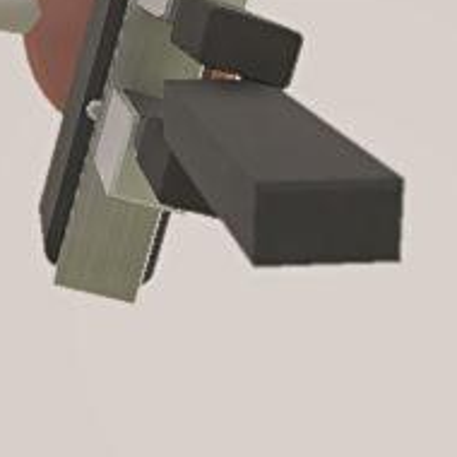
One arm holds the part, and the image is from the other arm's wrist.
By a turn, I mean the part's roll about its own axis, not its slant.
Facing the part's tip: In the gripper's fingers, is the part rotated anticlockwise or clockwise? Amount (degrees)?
16 degrees anticlockwise

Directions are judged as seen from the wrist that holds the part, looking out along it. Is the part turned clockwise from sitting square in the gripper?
yes

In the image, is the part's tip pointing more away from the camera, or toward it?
toward

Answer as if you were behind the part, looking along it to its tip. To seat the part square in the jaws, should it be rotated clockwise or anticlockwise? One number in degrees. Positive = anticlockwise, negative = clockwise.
16
